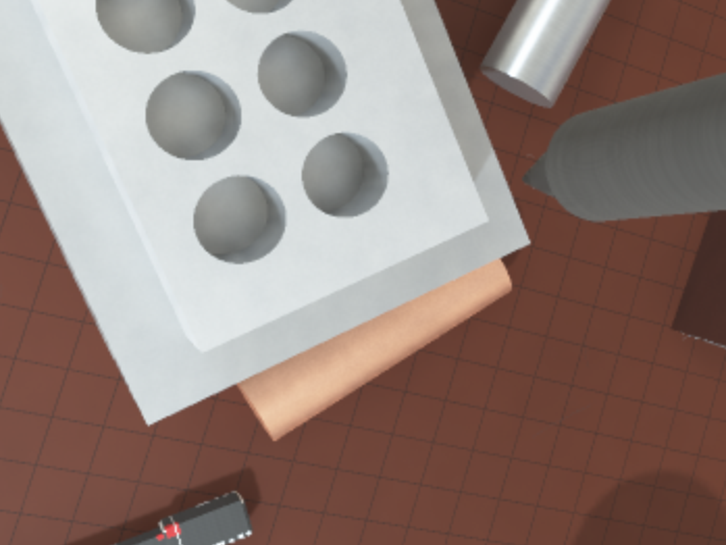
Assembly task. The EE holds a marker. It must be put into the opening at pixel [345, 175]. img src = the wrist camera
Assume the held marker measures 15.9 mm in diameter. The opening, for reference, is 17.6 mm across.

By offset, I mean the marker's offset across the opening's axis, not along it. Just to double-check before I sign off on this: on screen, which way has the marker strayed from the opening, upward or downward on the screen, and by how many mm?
Upward, 2.0 mm
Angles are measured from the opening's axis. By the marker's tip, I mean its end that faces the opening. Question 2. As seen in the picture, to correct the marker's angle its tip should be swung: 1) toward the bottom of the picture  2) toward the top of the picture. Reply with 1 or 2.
2
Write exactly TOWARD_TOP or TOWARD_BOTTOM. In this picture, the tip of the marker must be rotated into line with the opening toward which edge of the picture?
TOWARD_TOP
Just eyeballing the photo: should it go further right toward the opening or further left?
It should go further left.
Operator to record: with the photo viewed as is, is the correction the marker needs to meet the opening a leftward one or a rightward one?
Leftward
